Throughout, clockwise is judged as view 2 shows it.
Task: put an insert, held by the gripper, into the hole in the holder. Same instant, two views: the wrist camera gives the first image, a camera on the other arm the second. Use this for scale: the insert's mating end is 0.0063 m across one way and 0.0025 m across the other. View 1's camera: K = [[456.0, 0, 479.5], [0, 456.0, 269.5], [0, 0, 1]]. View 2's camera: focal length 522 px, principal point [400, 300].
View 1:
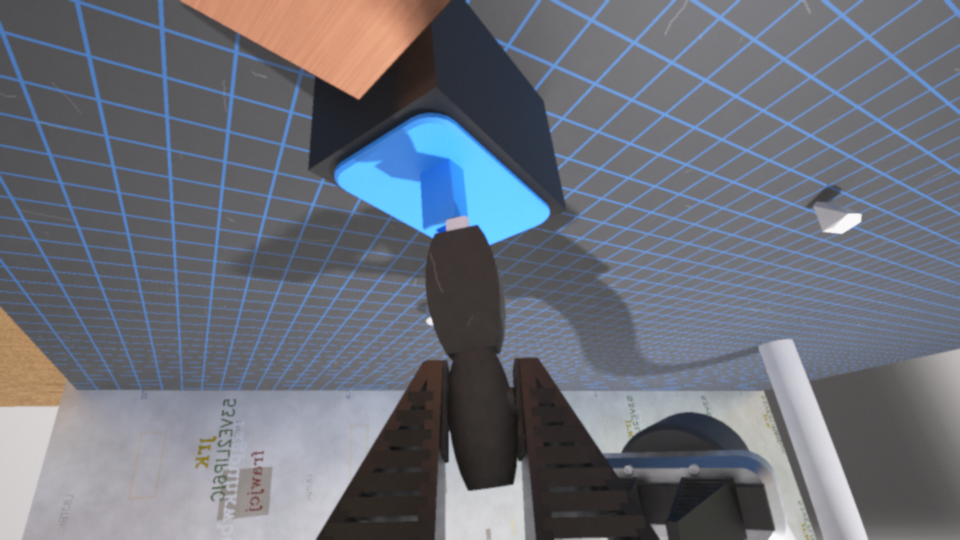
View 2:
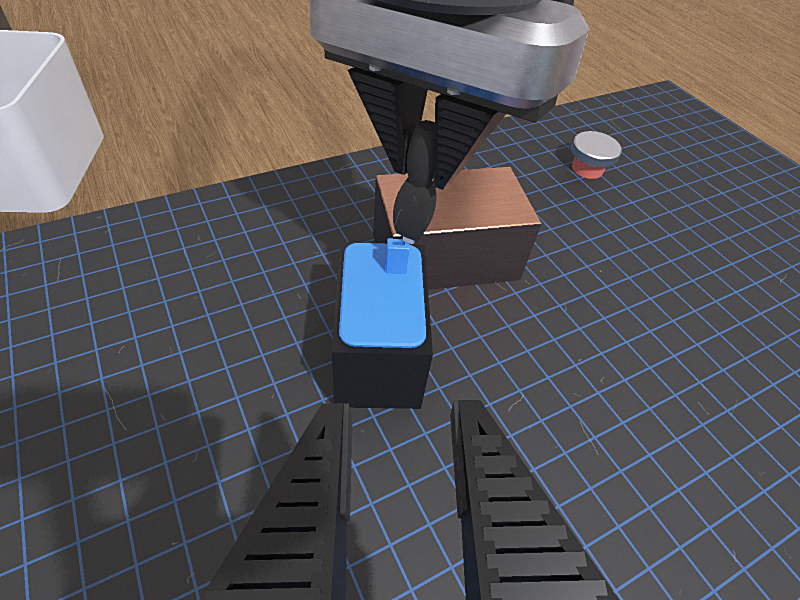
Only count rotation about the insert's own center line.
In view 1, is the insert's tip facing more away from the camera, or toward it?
away
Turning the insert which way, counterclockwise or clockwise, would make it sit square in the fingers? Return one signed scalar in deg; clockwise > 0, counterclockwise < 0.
10
